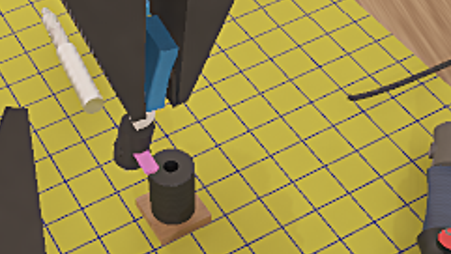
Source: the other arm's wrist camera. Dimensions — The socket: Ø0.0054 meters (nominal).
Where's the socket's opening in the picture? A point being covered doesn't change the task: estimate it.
[170, 166]
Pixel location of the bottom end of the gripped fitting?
[126, 168]
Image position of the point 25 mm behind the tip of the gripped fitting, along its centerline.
[138, 122]
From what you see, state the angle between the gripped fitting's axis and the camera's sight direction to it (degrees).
37°
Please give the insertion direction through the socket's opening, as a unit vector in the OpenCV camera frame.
[0.05, 0.61, 0.79]
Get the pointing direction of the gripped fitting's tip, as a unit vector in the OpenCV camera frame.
[-0.18, 0.59, 0.79]
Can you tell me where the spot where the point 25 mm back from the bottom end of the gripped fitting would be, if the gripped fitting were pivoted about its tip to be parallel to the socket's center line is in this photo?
[120, 120]
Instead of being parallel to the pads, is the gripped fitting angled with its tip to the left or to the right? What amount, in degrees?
left, 11°
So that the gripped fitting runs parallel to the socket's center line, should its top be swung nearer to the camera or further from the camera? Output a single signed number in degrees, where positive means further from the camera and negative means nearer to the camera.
2
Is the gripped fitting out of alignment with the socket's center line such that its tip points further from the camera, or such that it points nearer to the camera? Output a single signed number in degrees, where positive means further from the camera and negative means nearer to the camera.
2
